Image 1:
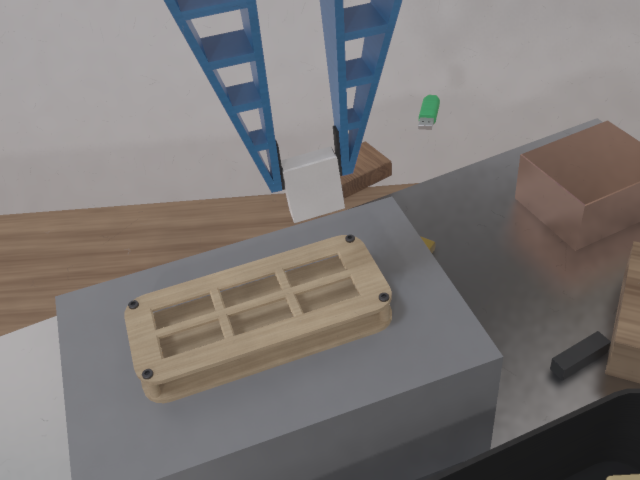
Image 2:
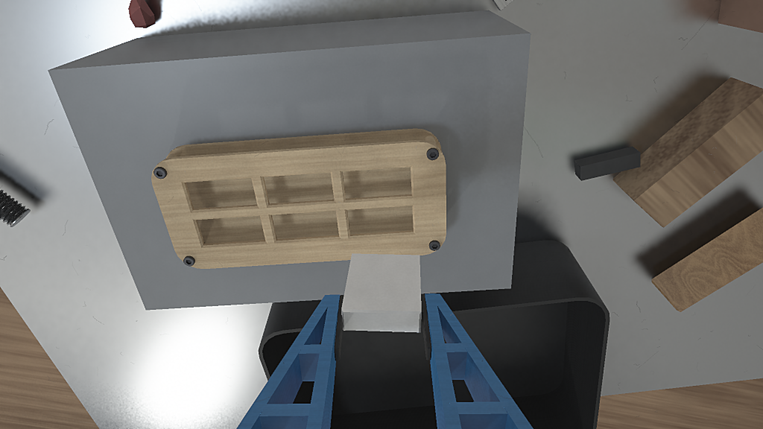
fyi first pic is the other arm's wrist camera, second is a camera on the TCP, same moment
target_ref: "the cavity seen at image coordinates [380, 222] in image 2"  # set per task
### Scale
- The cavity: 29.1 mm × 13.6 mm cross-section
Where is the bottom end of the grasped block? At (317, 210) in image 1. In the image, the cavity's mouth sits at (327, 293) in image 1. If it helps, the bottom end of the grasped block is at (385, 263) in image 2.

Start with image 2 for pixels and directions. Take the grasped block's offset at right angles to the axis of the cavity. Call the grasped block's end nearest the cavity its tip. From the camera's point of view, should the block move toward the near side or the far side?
Toward the far side.
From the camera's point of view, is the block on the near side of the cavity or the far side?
The near side.
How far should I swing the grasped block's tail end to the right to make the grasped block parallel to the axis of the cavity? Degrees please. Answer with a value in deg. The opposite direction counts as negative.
3
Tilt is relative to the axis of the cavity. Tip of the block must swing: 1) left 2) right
1
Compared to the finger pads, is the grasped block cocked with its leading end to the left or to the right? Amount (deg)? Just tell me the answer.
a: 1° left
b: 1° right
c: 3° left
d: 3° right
d
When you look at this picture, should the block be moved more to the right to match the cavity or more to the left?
left
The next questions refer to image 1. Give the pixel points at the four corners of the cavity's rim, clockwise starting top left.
(294, 292), (350, 275), (360, 293), (303, 312)
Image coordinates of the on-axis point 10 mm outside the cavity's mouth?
(325, 279)
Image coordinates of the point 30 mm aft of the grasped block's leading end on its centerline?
(307, 158)
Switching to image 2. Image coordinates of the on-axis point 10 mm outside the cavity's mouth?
(380, 233)
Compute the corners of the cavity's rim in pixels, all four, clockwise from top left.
(346, 210), (412, 206), (413, 232), (349, 237)
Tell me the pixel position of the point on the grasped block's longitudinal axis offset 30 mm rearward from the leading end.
(381, 321)
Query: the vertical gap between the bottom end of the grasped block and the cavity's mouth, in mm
45.0 mm
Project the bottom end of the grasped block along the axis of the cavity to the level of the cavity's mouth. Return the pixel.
(384, 203)
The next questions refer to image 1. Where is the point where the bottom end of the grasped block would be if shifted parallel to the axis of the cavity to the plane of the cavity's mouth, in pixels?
(325, 279)
